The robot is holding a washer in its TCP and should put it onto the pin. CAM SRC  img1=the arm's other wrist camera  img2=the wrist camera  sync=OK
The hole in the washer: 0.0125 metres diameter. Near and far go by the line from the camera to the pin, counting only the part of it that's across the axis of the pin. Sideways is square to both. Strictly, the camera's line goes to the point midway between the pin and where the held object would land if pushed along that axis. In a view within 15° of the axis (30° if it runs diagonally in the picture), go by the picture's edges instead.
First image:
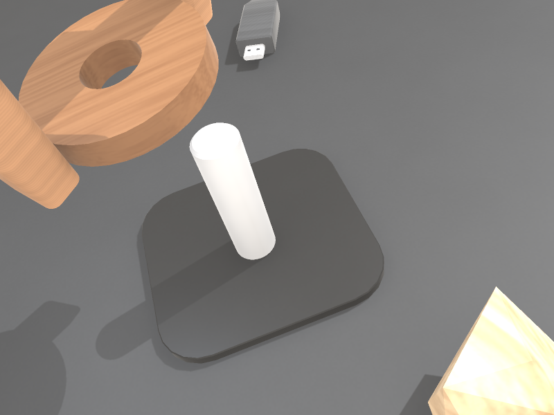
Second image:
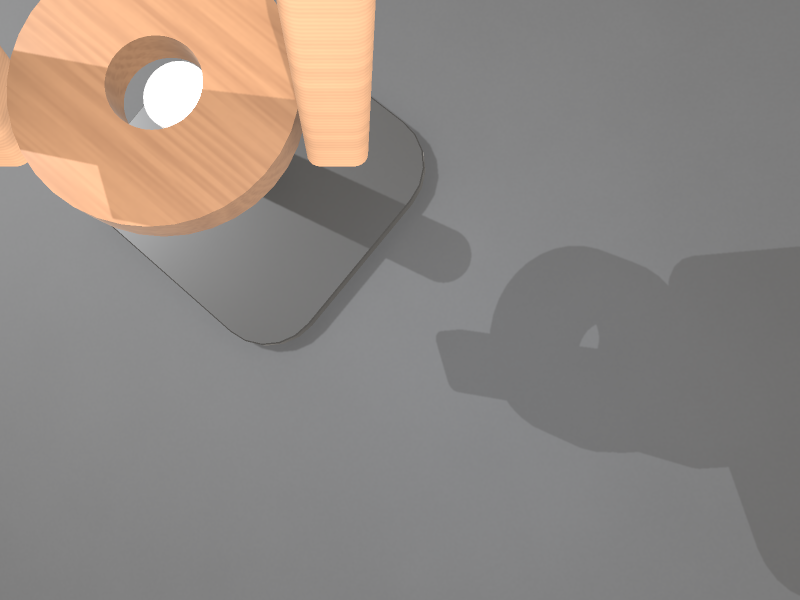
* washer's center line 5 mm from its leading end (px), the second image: (157, 86)
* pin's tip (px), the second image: (174, 92)
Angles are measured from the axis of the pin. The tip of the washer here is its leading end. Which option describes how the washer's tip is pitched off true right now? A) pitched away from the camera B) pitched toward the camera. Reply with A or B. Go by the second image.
A
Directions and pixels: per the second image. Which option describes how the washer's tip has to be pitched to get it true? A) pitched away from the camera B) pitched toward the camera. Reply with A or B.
B
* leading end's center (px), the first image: (127, 88)
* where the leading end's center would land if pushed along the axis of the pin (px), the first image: (161, 152)
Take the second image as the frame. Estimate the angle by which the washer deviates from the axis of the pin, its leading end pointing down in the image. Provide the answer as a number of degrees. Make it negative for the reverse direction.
5
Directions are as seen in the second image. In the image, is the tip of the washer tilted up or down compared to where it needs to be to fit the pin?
down
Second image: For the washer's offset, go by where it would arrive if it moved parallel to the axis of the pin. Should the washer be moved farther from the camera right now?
Yes
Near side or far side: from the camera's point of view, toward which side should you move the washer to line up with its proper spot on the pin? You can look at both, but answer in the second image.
Far side
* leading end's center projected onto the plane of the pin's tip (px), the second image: (219, 143)
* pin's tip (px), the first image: (213, 138)
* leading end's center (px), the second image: (169, 101)
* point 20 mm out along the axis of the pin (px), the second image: (108, 35)
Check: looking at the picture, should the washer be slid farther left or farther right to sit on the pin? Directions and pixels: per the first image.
Farther right
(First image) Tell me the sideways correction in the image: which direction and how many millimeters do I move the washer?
Right, 12 mm
